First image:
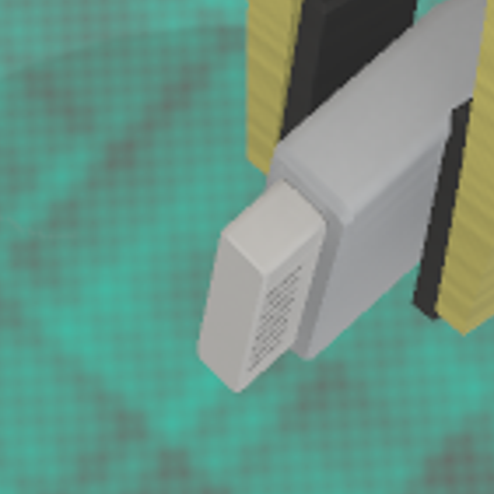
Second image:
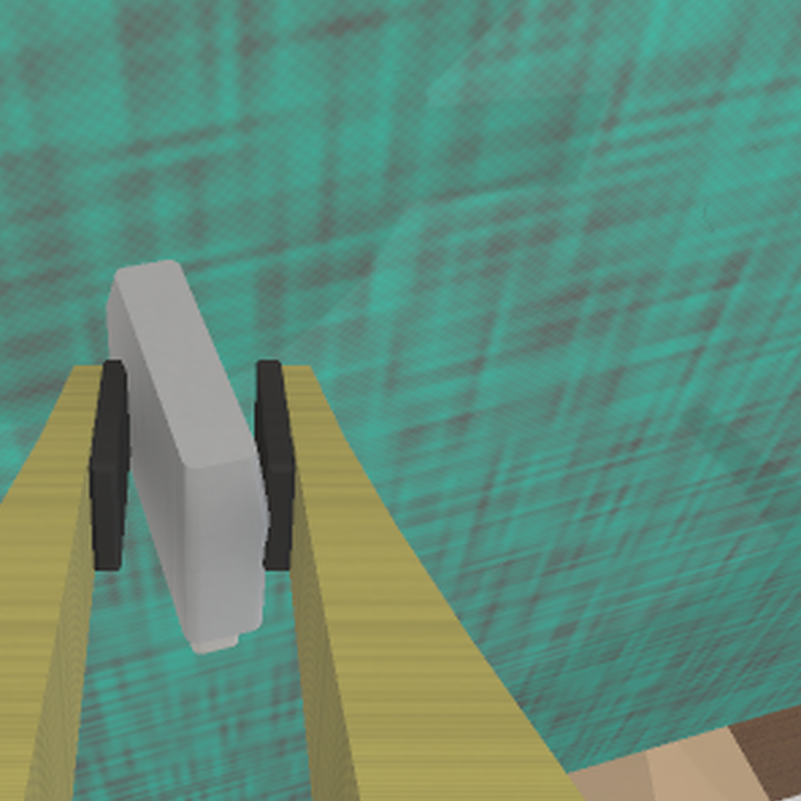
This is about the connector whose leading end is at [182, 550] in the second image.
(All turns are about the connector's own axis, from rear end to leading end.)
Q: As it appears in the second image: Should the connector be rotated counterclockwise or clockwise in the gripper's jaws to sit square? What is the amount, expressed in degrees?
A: clockwise, 15.6 degrees

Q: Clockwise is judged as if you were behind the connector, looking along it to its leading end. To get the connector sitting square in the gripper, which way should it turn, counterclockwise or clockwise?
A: clockwise

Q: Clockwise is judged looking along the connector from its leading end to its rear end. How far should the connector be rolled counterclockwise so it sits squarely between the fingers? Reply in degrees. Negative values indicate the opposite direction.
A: 15.6
